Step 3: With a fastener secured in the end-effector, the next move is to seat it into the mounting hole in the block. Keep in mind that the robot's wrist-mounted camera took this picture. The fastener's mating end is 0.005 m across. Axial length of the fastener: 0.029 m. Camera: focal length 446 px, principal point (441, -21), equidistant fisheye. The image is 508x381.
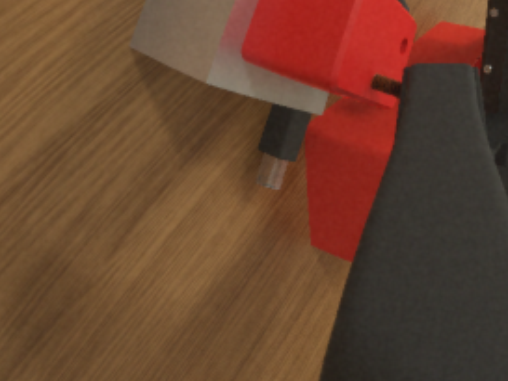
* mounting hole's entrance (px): (403, 46)
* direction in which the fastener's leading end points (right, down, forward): [-0.93, -0.25, 0.25]
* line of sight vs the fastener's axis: 71°
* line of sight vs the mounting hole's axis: 70°
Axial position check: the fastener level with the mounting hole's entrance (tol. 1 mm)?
yes
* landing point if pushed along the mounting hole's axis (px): (373, 80)
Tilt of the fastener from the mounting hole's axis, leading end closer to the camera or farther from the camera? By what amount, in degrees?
Hard to tell from this view: probably between 11° closer and 20° farther. I'd look again from closer, or from another side.
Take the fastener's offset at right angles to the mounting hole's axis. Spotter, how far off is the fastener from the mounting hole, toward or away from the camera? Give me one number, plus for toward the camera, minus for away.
+19 mm
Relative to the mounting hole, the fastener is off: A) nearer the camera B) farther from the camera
A
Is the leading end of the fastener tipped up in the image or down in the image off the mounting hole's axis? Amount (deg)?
up, 4°
